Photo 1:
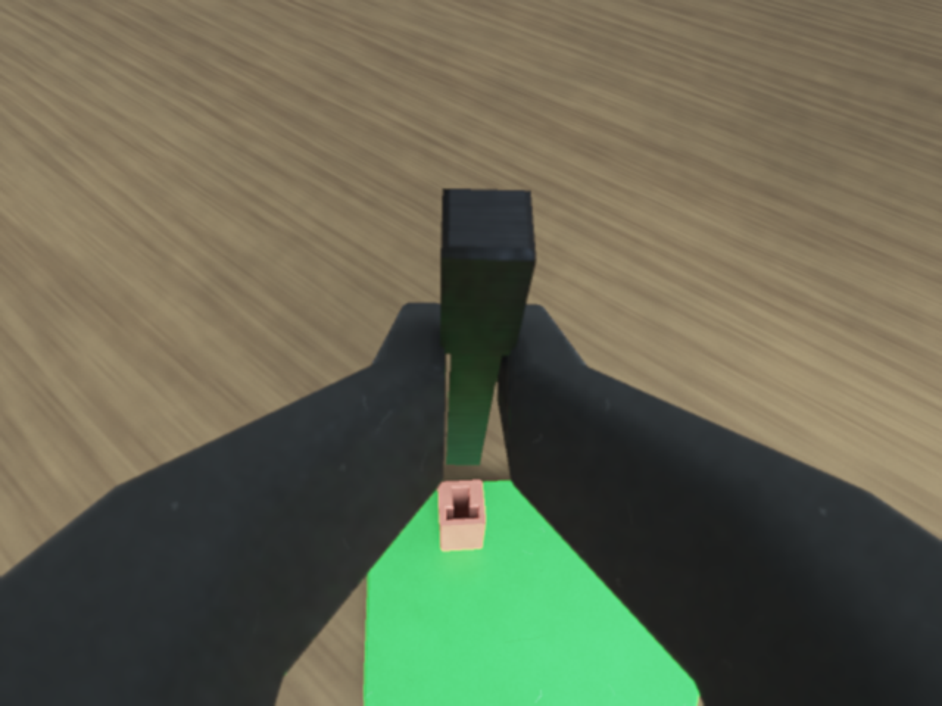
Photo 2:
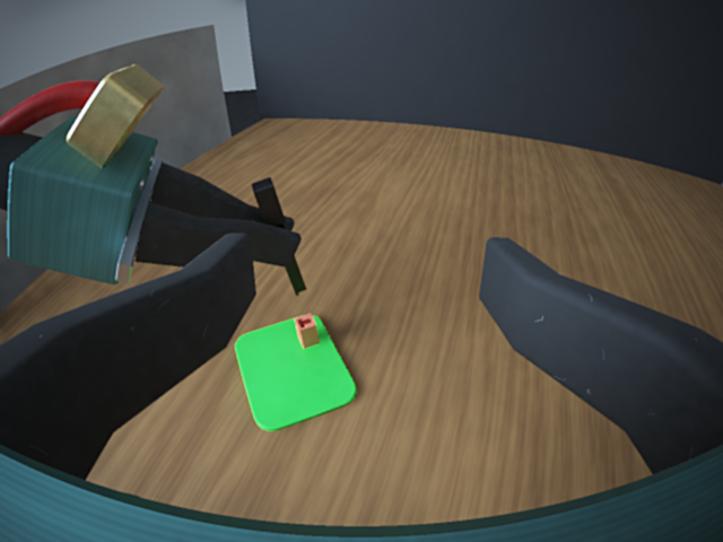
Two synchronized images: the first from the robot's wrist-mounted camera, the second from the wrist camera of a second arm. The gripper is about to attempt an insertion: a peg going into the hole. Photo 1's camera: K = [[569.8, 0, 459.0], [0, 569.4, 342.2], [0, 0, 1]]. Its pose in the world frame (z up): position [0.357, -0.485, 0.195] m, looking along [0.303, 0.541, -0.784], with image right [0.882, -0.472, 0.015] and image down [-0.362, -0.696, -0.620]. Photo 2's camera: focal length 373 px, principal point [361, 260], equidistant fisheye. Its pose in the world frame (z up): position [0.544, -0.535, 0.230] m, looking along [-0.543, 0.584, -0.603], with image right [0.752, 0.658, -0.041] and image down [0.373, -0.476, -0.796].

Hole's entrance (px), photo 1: [461, 502]
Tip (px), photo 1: [463, 449]
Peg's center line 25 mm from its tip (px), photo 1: [467, 406]
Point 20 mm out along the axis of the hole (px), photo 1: [462, 470]
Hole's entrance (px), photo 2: [305, 321]
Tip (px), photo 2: [300, 290]
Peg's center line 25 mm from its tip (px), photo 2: [289, 261]
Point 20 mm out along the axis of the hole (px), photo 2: [300, 301]
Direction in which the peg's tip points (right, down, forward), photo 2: [0.16, 0.75, 0.65]
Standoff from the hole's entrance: 29.4 mm
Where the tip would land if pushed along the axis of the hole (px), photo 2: [306, 321]
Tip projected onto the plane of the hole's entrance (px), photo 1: [460, 498]
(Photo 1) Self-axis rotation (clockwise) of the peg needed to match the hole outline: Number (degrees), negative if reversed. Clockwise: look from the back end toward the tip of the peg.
-4
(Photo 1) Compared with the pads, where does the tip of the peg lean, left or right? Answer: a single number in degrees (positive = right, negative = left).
-1
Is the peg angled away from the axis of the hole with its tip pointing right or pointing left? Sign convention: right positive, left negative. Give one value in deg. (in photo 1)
-1
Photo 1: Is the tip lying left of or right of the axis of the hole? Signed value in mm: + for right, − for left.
-0.2
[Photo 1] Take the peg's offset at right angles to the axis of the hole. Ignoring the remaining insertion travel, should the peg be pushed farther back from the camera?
No.
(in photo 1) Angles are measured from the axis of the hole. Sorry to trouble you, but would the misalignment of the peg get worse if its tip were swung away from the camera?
Yes
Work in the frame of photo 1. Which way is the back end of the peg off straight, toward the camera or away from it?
Toward the camera, by 8°.
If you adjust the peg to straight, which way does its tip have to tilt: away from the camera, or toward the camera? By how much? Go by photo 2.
Toward the camera, 2 degrees
